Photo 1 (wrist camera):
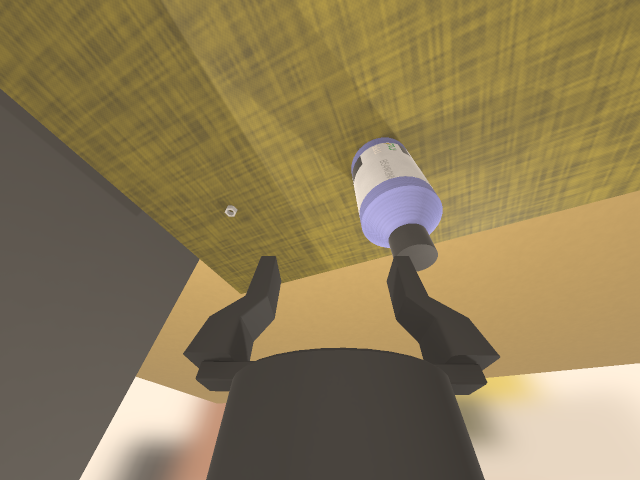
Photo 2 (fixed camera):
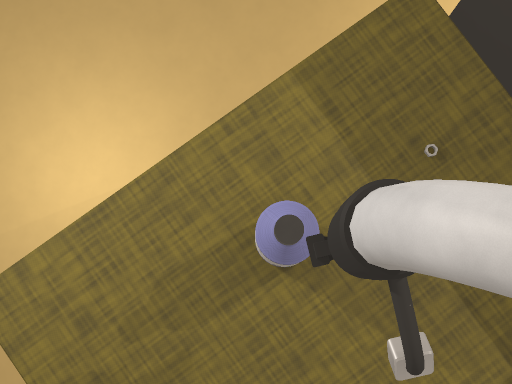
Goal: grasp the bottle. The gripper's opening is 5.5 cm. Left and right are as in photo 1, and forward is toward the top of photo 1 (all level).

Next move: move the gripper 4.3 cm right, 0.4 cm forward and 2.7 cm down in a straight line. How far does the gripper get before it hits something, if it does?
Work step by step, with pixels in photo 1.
Path of the gripper's tip: (334, 269) to (407, 229)
Height above the table: 17.2 cm to 14.6 cm
Nothing is in the way.
Answer: All the way
